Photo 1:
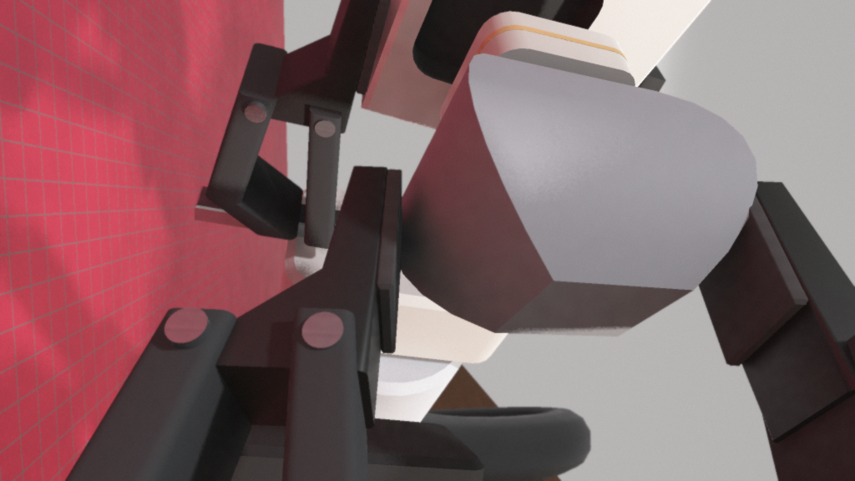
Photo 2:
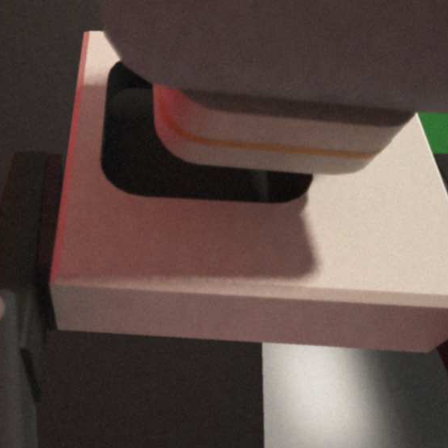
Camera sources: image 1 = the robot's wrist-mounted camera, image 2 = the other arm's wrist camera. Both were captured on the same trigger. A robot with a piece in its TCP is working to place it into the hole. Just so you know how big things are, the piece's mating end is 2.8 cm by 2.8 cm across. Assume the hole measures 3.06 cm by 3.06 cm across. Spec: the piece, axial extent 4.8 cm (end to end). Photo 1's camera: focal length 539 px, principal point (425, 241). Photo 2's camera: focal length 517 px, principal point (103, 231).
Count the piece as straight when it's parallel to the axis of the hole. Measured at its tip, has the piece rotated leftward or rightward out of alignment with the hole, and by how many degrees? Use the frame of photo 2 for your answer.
Leftward, 7°

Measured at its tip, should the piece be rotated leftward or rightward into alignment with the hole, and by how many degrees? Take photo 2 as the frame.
Rightward, 7°

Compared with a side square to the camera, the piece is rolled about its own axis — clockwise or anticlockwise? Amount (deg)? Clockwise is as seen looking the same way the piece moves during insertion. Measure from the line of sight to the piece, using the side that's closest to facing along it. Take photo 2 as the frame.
26 degrees anticlockwise

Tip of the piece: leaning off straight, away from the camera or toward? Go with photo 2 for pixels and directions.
Away

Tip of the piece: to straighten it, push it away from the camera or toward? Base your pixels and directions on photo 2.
Toward

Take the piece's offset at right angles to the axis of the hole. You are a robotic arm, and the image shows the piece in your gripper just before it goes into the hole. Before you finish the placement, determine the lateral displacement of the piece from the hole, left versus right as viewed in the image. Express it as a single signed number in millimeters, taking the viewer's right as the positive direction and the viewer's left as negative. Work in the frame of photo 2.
+5.6 mm

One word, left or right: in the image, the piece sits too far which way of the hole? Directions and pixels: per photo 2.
right

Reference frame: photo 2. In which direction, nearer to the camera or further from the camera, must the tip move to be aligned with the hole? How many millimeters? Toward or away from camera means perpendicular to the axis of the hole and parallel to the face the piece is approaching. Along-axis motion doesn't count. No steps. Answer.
2.1 mm further

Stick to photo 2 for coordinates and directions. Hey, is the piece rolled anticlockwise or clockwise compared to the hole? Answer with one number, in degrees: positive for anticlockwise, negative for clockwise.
3

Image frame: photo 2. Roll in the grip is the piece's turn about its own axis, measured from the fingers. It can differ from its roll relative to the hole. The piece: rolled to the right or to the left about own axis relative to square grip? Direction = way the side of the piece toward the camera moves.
left
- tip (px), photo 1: (524, 81)
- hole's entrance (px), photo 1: (504, 29)
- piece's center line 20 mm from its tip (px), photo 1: (547, 163)
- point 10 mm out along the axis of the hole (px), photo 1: (510, 60)
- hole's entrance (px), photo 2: (203, 120)
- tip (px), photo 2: (253, 88)
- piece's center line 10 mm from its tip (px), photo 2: (284, 27)
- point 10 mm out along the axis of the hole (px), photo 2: (215, 67)
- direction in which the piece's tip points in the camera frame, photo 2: [-0.11, 0.48, 0.87]
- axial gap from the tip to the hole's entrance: 9.5 mm
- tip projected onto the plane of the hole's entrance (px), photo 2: (237, 138)
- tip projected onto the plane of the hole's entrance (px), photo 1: (518, 51)

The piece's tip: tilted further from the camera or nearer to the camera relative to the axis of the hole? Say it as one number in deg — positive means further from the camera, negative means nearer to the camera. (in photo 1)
-7

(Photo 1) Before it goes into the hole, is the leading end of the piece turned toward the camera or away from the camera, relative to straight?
toward

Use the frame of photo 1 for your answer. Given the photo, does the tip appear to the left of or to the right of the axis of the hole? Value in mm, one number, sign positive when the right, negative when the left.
1.7

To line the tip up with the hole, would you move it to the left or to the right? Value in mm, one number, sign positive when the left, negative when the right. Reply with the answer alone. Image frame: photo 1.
1.7

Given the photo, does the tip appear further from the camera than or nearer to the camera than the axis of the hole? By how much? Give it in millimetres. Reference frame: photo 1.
5.8 mm further
